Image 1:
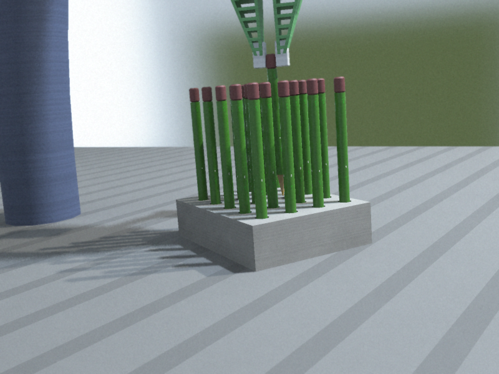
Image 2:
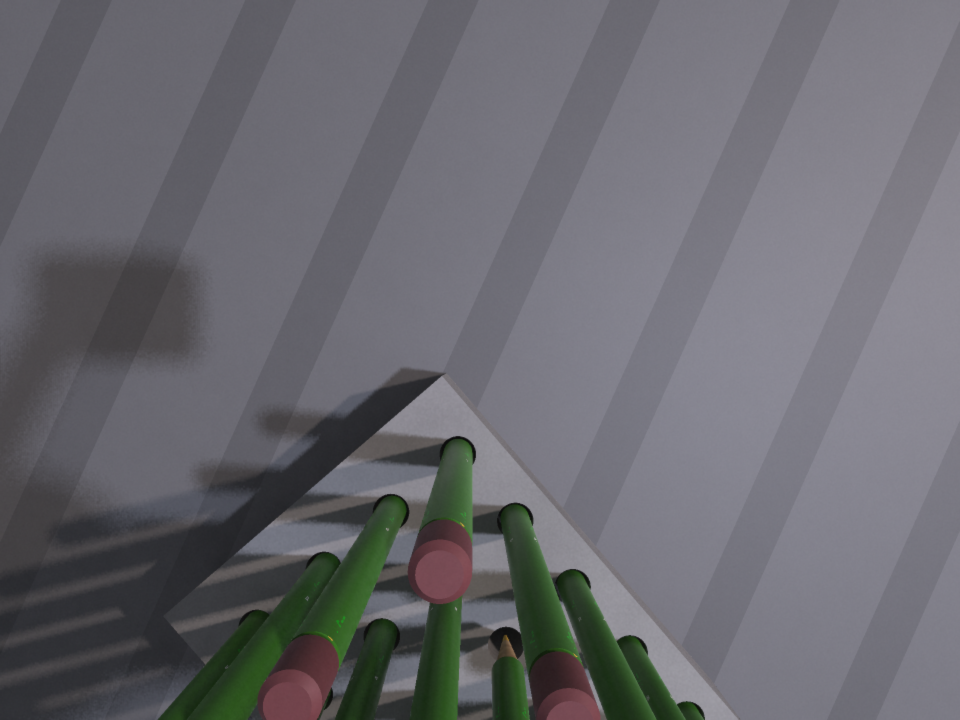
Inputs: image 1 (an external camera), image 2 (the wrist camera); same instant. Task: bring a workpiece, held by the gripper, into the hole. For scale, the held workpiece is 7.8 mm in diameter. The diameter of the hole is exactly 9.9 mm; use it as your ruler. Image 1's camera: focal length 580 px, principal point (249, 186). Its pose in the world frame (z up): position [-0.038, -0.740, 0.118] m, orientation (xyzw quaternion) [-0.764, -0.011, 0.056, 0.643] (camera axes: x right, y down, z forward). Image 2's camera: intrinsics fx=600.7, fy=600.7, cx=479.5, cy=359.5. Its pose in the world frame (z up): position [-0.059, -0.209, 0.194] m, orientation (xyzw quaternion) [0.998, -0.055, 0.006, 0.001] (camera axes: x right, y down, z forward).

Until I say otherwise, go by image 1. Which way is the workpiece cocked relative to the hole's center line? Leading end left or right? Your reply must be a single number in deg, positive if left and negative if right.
-1
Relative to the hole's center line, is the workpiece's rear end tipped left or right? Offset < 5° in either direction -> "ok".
ok
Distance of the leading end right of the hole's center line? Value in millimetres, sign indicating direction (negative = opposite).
+0.2
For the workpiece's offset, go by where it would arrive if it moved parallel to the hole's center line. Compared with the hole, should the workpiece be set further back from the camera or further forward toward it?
Further forward
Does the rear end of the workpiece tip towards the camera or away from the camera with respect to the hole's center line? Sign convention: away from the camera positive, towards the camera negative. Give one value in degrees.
-1
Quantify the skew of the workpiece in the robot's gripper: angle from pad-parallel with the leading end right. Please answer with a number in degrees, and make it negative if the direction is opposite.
+1
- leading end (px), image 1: (283, 195)
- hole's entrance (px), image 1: (283, 198)
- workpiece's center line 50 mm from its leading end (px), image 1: (277, 133)
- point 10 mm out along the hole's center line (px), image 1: (282, 185)
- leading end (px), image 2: (505, 636)
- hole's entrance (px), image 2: (506, 644)
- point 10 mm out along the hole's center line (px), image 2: (508, 663)
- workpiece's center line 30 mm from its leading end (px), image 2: (509, 702)
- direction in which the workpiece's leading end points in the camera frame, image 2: [0.01, -0.02, 1.00]
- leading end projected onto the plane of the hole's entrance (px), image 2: (505, 634)
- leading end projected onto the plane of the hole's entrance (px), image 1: (283, 197)
